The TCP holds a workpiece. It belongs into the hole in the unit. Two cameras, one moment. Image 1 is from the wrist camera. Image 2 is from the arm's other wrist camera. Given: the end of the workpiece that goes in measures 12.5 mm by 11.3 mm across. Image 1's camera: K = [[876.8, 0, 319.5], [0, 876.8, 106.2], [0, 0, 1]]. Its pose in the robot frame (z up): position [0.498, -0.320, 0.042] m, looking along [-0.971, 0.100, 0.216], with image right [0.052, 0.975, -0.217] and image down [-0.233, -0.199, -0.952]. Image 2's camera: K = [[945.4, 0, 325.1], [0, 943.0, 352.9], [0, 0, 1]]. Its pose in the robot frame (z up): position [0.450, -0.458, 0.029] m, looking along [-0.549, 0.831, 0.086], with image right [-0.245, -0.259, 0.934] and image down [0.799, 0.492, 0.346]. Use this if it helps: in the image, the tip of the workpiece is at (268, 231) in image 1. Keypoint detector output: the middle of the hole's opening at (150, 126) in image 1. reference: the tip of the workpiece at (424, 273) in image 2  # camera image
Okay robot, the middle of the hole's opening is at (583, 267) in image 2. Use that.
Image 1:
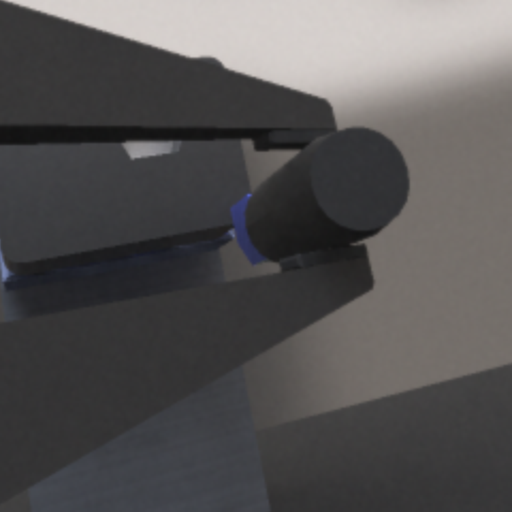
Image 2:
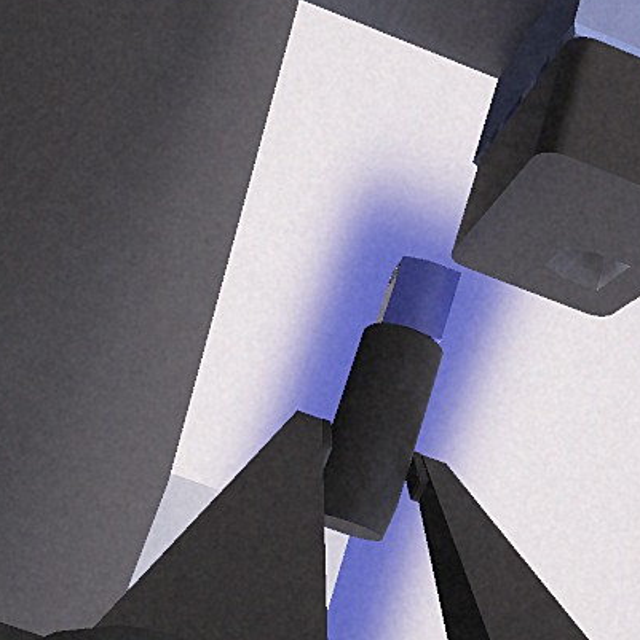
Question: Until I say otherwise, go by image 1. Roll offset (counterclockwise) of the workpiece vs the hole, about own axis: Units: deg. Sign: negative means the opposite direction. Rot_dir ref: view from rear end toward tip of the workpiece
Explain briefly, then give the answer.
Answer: Across its tip, its midline runs from (261, 202) to (274, 260)
Matched to the hole, that would run from (262, 202) to (274, 260)
So it's rolled about 1° counterclockwise
Answer: 1
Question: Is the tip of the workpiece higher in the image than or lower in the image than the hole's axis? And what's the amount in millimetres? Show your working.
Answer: Tip at (268, 231), hole at (150, 126)
Gap along the axis ≈ 4.1 mm
Pushed straight in, it lands at (262, 234)
Its miss has a component of 101.2 px down in the image
Scale that way ≈ 5.09 px/mm
Offset = 101.2 / 5.09 = 19.9 mm
Answer: lower, 19.9 mm
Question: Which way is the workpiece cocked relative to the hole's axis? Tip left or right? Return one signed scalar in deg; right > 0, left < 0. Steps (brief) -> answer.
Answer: Tip at (268, 231)
50 mm back along its center line: (355, 180)
If it were straight, that would be at (358, 178)
The difference has a component of 2.5 px left
At about 6.89 px/mm, that's 2.5 / 6.89 = 0.4 mm
Its rear end leans asin(0.4 / 50) = 0° that way
Answer: 0
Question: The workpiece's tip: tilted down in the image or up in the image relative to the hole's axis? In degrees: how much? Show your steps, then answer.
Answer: Tip at (268, 231)
50 mm back along its center line: (355, 180)
If it were straight, that would be at (358, 178)
The difference has a component of 3.0 px down in the image
At about 7.17 px/mm, that's 3.0 / 7.17 = 0.4 mm
Its rear end leans asin(0.4 / 50) = 0° that way
Answer: 0°
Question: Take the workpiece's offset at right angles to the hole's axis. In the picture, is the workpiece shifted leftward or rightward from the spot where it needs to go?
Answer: It's shifted rightward.
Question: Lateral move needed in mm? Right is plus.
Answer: -22.7 mm
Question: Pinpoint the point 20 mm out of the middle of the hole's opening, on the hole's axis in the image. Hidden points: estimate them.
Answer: (164, 96)
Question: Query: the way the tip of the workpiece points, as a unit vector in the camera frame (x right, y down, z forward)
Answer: [-0.29, 0.27, 0.92]
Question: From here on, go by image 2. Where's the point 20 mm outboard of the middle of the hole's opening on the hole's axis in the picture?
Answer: (558, 366)
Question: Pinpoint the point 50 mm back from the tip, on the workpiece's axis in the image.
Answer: (347, 516)
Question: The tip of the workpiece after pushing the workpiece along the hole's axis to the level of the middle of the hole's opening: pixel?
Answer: (430, 255)
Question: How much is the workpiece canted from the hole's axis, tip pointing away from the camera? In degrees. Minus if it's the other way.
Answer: 1
